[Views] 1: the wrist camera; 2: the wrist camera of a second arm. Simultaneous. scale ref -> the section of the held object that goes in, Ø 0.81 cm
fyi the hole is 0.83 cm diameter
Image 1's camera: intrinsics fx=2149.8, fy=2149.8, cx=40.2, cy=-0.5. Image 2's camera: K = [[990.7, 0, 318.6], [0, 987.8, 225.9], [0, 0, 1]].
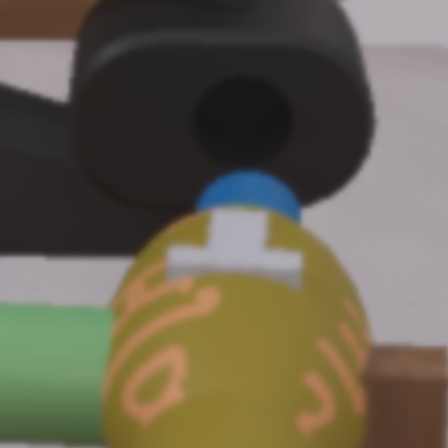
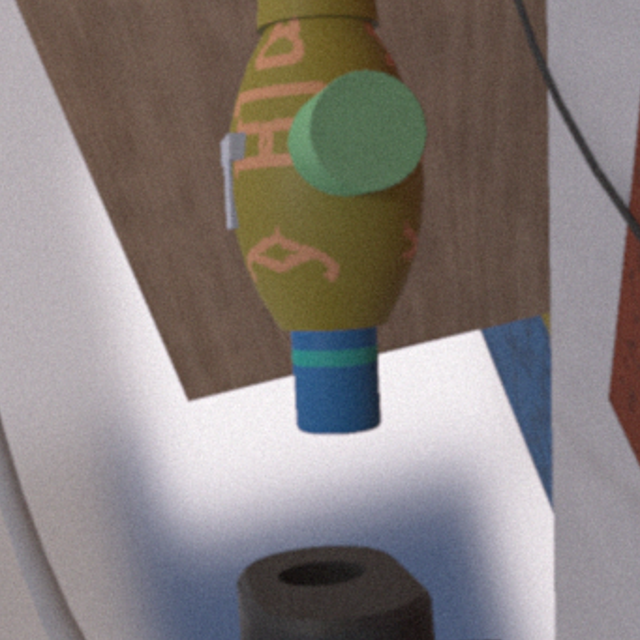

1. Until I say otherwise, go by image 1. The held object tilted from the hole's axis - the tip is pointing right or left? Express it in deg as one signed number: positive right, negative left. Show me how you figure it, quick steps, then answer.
Tip at (248, 218)
30 mm back along its center line: (230, 415)
If it were straight, that would be at (265, 410)
The difference has a component of 35.4 px left
At about 15.84 px/mm, that's 35.4 / 15.84 = 2.2 mm
Its back end leans asin(2.2 / 30) = 4° that way, so its tip points right
Final answer: 4
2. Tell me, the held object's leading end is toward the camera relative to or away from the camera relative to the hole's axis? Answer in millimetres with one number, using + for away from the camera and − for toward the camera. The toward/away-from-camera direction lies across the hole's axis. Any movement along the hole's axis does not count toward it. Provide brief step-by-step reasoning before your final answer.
Image 1: tip at (248, 218), hole at (242, 123)
Image 2: tip at (339, 426), hole at (321, 572)
Let g be the gap along the axis, d the offset away from image 1's camera, and s the offset to the right in image 1
s ≈ -0.2 mm
In image 1 it looks 7.3 mm out along the axis: 0.36 g + 0.93 d = 7.3
In image 2 it looks 12.8 mm out along the axis: 0.97 g + 0.06 d + 0.25 s = 12.8
Solving: g = 13.1 mm, d = 2.8 mm
Final answer: 2.8
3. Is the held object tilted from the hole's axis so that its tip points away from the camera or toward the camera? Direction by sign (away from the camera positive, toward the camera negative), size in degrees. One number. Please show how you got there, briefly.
Tip at (248, 218)
30 mm back along its center line: (230, 415)
If it were straight, that would be at (265, 410)
The difference has a component of 2.5 px away from the camera
At about 14.1 px/mm, that's 2.5 / 14.1 = 0.2 mm
Its back end leans asin(0.2 / 30) = 0° that way
Final answer: 0
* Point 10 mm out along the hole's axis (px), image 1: (246, 170)
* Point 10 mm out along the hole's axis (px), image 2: (313, 463)
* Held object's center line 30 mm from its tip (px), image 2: (322, 109)
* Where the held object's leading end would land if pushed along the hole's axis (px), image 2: (350, 569)
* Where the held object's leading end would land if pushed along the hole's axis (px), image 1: (243, 154)
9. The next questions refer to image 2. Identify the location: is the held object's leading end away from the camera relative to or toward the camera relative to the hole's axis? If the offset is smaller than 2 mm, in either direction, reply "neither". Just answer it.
neither
